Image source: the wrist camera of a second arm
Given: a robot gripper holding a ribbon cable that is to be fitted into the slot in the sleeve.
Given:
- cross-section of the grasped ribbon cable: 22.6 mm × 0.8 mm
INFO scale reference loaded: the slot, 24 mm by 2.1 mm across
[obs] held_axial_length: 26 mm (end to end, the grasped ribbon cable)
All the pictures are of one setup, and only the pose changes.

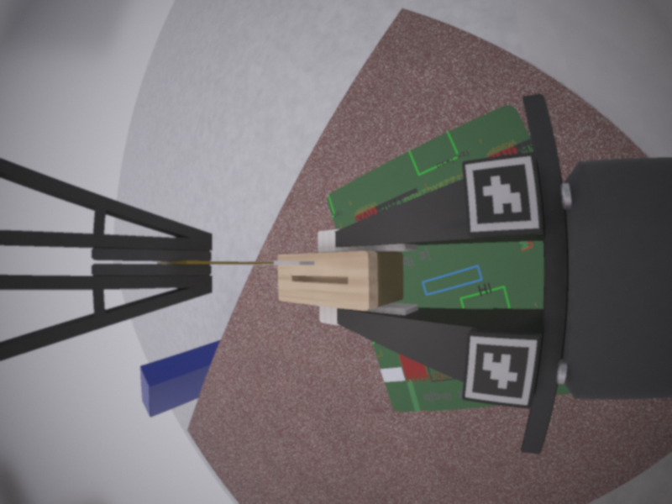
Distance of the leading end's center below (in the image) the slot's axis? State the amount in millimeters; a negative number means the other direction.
-4.9

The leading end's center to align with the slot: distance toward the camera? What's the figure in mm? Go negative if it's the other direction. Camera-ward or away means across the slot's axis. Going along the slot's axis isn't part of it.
-11.3

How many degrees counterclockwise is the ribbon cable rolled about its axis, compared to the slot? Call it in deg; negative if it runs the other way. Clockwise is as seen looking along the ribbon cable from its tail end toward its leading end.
0

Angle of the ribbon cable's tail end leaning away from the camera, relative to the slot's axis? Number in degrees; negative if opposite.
4
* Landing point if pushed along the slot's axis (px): (344, 261)

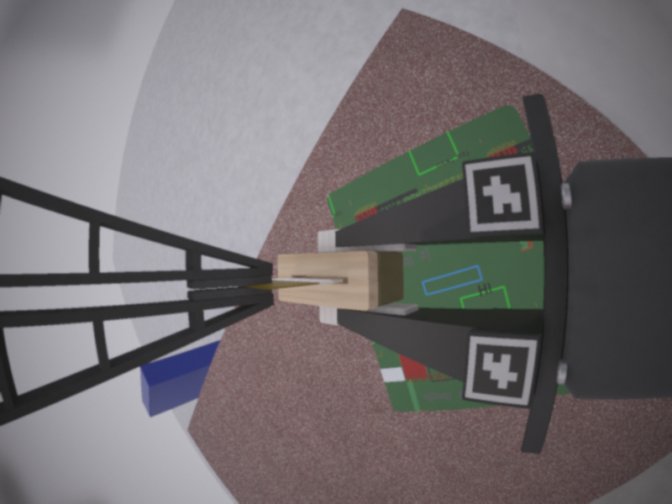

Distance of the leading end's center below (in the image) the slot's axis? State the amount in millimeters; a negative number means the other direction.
0.0

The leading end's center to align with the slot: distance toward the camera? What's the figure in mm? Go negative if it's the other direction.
0.0

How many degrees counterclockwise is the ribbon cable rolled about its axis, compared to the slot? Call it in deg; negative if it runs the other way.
0

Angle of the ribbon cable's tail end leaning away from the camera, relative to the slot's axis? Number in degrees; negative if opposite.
0
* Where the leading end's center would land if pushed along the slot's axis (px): (317, 279)
